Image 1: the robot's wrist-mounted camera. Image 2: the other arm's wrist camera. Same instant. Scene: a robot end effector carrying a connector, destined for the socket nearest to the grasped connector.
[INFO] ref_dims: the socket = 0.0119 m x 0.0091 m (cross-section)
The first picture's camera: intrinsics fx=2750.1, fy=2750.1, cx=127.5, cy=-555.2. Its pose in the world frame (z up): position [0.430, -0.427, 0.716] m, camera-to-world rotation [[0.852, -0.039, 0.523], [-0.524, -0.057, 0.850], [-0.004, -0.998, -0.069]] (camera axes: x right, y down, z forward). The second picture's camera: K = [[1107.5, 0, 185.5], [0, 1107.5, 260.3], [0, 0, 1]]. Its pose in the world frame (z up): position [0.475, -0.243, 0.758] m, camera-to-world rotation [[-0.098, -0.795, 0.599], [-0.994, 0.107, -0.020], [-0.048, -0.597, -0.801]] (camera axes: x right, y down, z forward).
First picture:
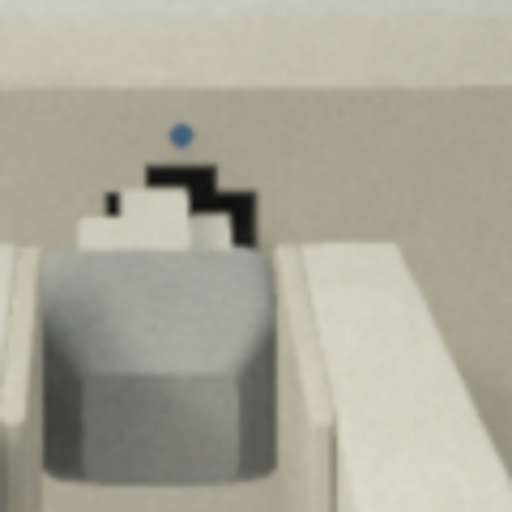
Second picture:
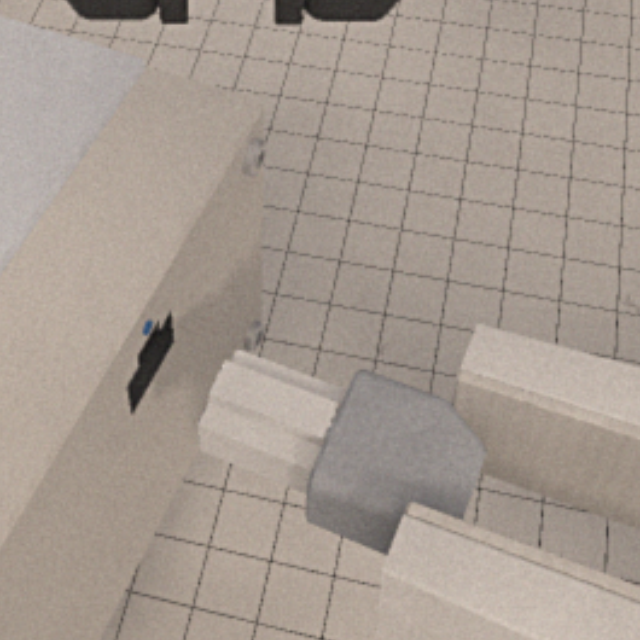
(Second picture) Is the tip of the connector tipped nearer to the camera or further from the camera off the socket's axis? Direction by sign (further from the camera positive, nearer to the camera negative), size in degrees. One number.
0

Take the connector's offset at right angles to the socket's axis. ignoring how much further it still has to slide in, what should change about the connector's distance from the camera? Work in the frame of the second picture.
make it farther

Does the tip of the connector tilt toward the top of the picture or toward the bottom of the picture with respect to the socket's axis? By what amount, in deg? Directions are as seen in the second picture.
0°

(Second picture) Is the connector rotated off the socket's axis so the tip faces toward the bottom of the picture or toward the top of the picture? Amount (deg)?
0°

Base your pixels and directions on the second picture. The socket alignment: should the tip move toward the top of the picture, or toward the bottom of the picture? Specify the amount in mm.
1.2 mm up

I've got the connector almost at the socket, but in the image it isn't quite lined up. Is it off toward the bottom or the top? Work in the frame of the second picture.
bottom

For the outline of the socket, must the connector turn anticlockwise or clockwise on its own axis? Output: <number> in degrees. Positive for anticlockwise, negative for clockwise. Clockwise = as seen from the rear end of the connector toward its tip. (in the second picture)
0

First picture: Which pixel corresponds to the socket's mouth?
(181, 235)

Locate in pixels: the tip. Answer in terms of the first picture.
(154, 256)

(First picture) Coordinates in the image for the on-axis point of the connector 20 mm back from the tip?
(157, 357)

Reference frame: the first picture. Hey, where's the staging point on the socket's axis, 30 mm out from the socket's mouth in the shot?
(191, 384)

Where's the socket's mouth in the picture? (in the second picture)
(151, 362)

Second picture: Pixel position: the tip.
(217, 398)

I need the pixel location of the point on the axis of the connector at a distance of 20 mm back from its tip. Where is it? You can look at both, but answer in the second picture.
(370, 459)

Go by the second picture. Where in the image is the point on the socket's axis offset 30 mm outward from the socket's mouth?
(371, 449)

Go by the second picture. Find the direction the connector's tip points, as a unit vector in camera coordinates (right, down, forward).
[-0.90, -0.32, 0.30]

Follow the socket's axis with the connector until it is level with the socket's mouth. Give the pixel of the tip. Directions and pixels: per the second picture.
(141, 368)

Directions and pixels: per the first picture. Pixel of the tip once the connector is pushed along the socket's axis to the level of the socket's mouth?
(152, 210)
